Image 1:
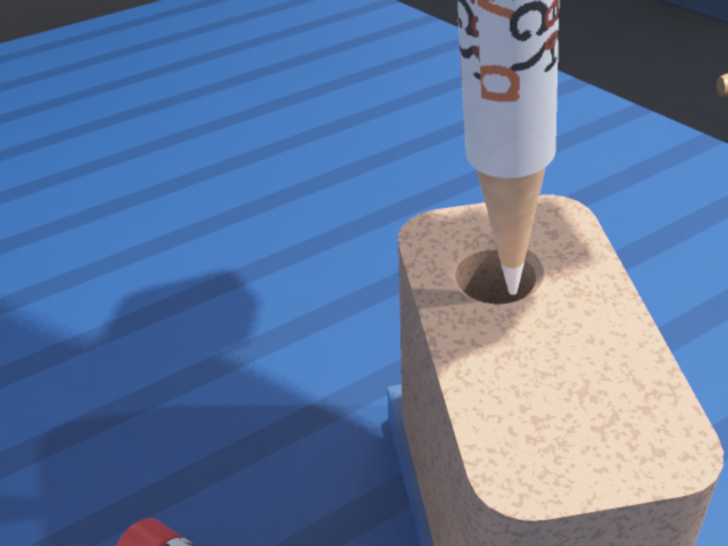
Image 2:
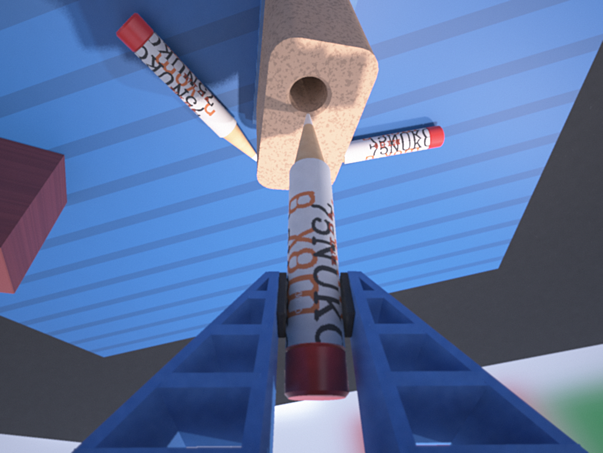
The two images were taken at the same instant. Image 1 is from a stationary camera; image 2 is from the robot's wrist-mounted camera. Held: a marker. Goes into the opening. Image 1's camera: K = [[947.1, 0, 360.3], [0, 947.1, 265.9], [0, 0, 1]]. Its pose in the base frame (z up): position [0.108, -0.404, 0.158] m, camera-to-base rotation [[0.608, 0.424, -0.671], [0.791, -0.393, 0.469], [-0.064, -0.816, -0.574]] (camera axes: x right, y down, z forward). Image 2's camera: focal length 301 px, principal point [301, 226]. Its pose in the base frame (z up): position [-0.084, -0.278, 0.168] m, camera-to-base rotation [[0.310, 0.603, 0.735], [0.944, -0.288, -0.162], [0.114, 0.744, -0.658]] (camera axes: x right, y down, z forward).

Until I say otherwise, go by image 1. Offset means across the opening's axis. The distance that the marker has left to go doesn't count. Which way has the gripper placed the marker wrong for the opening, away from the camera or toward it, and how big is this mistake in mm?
Toward the camera, 7.6 mm.

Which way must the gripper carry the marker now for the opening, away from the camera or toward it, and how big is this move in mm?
Away from the camera, 7.6 mm.

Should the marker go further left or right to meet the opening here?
left

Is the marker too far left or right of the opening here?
right

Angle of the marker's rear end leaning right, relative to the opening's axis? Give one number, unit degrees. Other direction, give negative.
-4

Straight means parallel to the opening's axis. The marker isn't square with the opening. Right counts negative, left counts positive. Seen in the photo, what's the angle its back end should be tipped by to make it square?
-4°

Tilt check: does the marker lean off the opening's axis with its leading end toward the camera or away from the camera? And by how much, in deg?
Away, 2°

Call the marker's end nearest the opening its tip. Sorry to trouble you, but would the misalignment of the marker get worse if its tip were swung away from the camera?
Yes

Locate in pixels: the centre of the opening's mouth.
[496, 270]

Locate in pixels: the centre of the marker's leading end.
[512, 291]

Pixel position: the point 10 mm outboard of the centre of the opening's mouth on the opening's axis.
[498, 237]

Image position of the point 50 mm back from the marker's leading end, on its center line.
[509, 100]

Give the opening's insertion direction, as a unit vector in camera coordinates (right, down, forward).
[0.04, 0.74, 0.67]

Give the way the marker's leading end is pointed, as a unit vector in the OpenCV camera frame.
[0.12, 0.71, 0.69]

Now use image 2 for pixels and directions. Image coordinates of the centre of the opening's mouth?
[308, 97]

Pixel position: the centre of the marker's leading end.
[308, 115]

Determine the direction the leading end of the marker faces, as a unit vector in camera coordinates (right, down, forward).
[-0.01, -0.82, 0.57]

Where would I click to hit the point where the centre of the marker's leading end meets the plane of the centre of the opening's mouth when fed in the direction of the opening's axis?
[307, 113]

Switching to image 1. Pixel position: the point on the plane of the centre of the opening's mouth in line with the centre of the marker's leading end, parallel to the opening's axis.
[512, 295]
